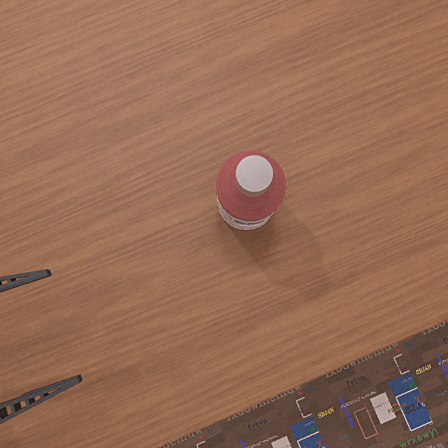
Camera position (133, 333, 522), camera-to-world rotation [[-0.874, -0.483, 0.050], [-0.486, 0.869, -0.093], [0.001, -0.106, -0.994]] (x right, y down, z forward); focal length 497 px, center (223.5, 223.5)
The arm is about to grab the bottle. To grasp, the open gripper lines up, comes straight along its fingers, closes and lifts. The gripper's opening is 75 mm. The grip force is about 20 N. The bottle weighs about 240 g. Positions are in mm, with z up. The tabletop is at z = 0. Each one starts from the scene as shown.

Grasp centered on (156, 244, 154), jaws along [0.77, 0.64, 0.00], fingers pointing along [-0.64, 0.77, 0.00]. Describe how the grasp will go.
It slips out as the fingers close.

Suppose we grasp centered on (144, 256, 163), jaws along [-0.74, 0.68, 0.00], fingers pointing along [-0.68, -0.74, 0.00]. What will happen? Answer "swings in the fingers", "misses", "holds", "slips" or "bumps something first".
misses

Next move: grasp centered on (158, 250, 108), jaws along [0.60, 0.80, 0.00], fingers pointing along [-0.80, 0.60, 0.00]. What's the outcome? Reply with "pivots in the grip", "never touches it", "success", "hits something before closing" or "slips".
success
